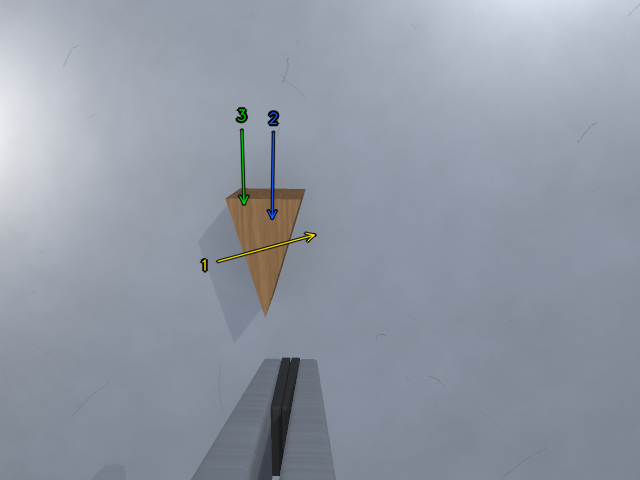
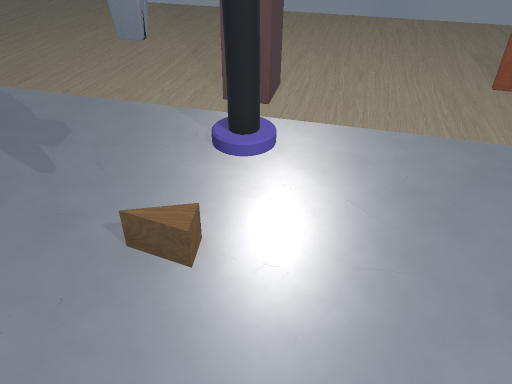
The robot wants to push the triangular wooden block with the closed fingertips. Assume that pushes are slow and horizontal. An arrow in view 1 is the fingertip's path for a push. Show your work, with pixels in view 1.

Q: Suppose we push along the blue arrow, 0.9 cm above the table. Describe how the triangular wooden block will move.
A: Center of mass: (269, 231)
Path: (273, 132) to (272, 218)
The line of the push goes through the center of mass.
That leaves almost no lever to turn it.
Answer: It slides along with almost no turn.
